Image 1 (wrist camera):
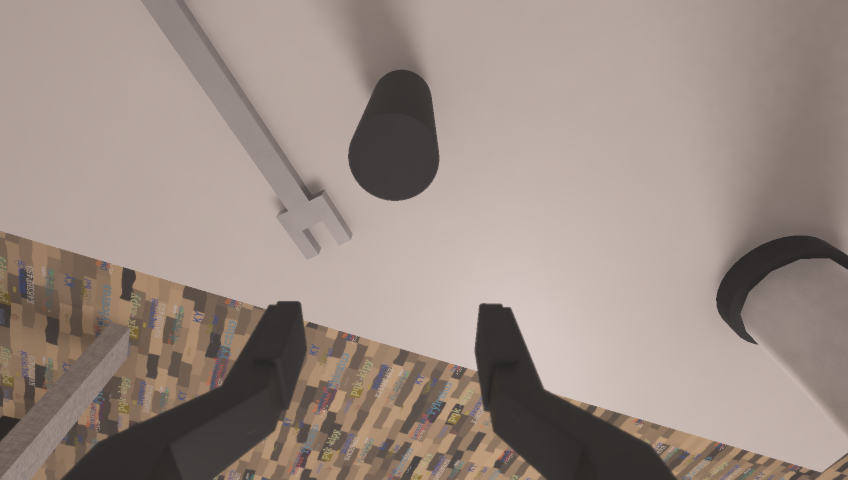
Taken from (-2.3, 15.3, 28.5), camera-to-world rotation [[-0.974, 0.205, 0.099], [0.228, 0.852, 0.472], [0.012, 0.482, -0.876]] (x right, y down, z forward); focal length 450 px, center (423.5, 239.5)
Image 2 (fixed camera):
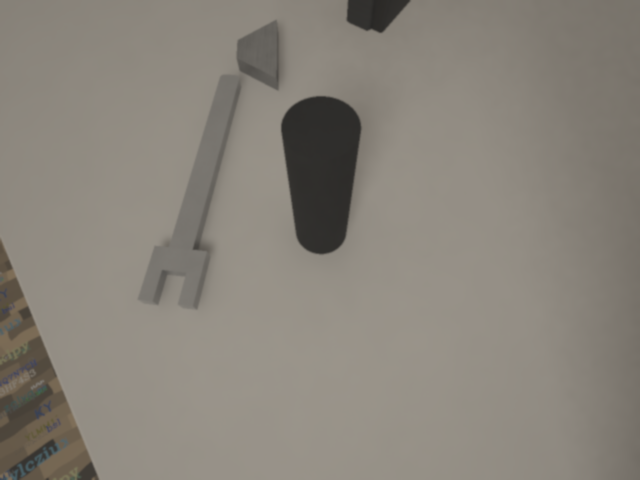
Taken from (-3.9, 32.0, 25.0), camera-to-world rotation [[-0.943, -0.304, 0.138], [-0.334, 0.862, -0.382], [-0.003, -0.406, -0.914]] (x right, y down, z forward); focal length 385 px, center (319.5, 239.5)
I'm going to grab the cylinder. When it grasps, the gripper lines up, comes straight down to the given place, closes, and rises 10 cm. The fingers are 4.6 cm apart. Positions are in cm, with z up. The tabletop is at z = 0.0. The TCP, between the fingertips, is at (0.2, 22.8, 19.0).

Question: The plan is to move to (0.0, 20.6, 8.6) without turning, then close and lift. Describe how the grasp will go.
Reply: It's held firmly, and lifts cleanly.
